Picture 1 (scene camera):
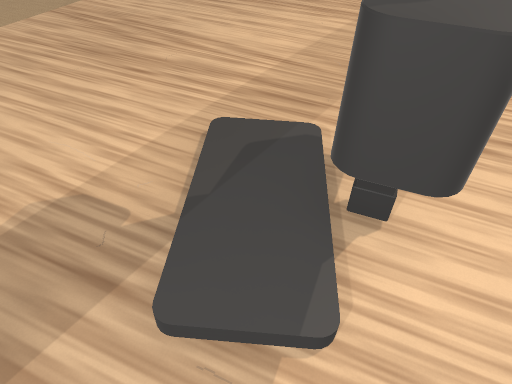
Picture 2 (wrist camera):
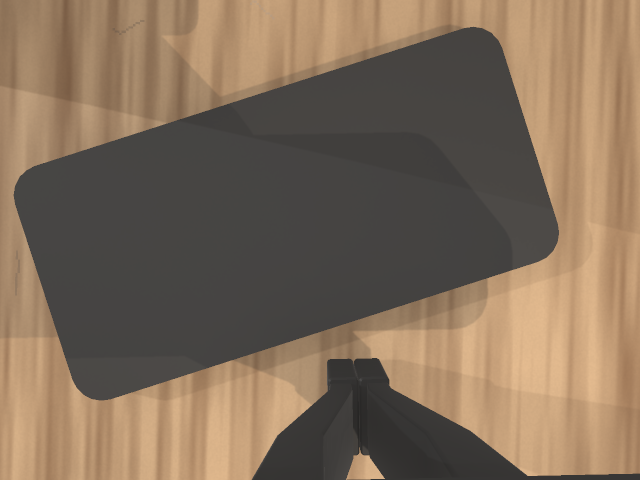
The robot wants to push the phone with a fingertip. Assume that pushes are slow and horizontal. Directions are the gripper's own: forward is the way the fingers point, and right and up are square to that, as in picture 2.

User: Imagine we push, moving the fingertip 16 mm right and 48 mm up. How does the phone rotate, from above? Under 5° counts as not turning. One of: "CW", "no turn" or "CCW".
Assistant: CCW

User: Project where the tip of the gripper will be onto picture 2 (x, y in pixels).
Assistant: (403, 238)

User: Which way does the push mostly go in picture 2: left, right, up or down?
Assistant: up

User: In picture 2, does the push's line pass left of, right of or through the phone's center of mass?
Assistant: Right of it
